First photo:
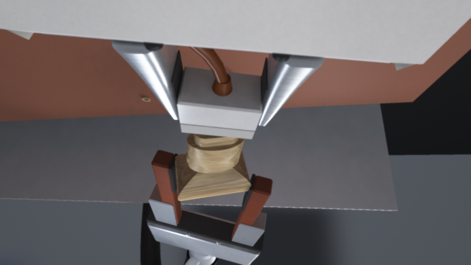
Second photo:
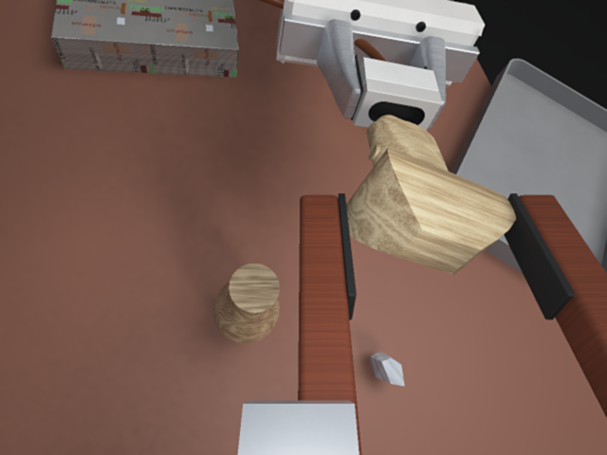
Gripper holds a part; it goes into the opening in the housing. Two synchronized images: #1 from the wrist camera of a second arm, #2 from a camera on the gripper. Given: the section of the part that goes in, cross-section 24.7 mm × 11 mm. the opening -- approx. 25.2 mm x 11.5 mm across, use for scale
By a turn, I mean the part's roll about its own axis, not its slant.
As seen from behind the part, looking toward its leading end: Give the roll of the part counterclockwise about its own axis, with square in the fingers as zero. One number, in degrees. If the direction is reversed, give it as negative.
-25

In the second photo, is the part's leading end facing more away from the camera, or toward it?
Away
